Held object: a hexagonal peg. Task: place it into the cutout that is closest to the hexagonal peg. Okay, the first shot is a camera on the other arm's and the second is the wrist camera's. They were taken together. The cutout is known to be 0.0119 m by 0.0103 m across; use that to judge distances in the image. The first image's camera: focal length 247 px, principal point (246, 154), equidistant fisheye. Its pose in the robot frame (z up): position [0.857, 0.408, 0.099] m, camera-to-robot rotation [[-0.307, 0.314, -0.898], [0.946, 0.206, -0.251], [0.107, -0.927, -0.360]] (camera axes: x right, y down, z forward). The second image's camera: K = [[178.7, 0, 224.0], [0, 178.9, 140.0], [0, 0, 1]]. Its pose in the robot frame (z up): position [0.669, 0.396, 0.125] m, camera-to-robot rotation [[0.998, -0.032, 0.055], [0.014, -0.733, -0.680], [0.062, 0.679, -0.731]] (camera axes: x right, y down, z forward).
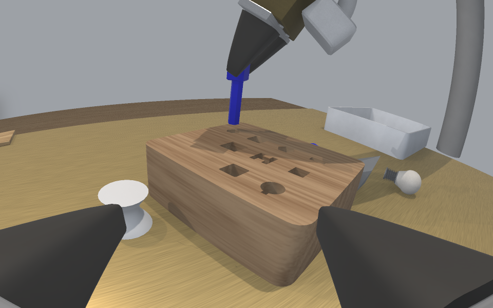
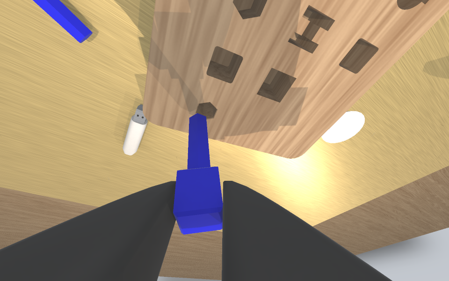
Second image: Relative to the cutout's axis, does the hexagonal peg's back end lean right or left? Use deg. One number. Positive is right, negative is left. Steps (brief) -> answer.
Leading end at (198, 121)
50 mm back along its center line: (200, 208)
If it were straight, that would be at (191, 210)
The difference has a component of 8.9 px right
At about 3.03 px/mm, that's 8.9 / 3.03 = 2.9 mm
Its back end leans asin(2.9 / 50) = 3° that way, so its leading end points left
Answer: 3
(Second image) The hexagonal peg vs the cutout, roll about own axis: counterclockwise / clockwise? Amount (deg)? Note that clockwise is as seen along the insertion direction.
22 deg counterclockwise
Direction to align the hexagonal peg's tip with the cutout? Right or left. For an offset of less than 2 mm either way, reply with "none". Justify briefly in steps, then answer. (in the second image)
Leading end at (198, 121), cutout at (206, 111)
Gap along the axis ≈ 5.7 mm
Pushed straight in, it lands at (198, 115)
Its miss has a component of 7.4 px left
Scale that way ≈ 1.8 px/mm
Offset = 7.4 / 1.8 = 4.1 mm
Answer: Right
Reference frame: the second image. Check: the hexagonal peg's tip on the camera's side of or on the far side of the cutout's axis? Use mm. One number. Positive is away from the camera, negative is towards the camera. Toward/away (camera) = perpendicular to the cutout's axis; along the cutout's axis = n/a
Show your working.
The second image: leading end at (198, 121), cutout at (206, 111)
The first image: leading end at (233, 123), cutout at (233, 131)
Let g be the gap along the axis, d the offset away from the second image's camera, and s the offset to the right in the second image
s ≈ -4.1 mm
In the second image it looks 5.4 mm out along the axis: 0.55 g + 0.83 d + 0.03 s = 5.4
In the first image it looks 6.9 mm out along the axis: 0.96 g + 0.12 d - 0.25 s = 6.9
Solving: g = 5.8 mm, d = 2.8 mm
Answer: 2.8
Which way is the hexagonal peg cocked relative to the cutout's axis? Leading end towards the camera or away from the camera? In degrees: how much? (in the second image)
2 deg away
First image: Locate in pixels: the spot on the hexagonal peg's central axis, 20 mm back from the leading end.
(235, 100)
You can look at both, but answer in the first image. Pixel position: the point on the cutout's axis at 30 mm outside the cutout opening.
(236, 96)
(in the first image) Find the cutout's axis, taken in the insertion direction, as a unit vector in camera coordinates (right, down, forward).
[-0.11, 0.93, 0.36]
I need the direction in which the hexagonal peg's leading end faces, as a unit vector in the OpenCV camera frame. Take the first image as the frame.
[-0.11, 0.90, 0.42]
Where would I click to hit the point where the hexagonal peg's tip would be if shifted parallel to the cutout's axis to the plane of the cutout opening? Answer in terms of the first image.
(232, 129)
